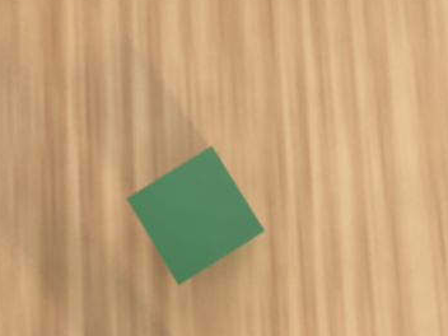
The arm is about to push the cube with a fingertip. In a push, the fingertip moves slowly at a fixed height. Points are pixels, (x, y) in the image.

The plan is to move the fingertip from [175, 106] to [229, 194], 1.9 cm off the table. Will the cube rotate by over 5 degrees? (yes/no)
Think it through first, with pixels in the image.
In the image, it goes mostly down.
The center of mass is at [198, 214].
The push's line passes right of the center of mass.
Pushing down, right of the center of mass, turns it clockwise.
Answer: yes
